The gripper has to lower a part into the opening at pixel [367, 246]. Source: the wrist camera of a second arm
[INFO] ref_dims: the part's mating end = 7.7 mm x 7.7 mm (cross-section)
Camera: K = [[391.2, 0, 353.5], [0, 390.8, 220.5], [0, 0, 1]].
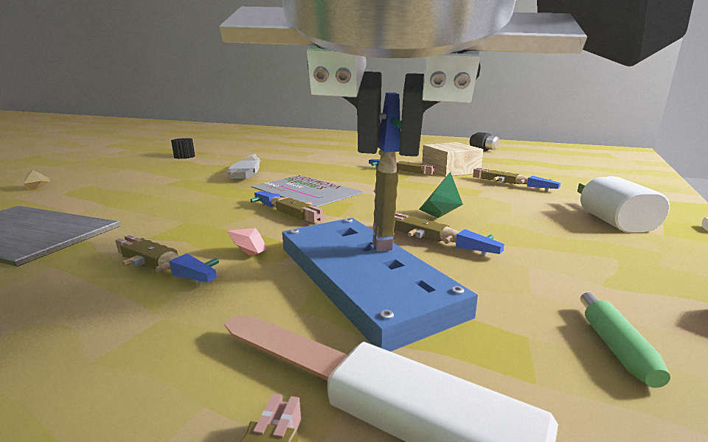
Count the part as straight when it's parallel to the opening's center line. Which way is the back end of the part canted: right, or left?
It's canted right.

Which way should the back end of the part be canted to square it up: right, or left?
It should be canted left.

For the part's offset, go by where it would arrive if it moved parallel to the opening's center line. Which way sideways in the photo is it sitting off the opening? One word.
right

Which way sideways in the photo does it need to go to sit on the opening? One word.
left

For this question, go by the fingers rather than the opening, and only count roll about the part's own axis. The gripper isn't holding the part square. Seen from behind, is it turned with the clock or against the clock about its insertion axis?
It's turned against the clock.

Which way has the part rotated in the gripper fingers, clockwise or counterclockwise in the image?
Counterclockwise

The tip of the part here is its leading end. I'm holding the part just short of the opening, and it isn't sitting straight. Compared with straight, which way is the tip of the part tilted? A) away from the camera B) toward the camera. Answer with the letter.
A

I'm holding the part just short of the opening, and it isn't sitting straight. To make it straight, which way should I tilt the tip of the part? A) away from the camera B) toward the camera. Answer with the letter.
B

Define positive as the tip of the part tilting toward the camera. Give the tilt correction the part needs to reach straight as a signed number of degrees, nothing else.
4

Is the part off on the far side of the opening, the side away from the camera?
No
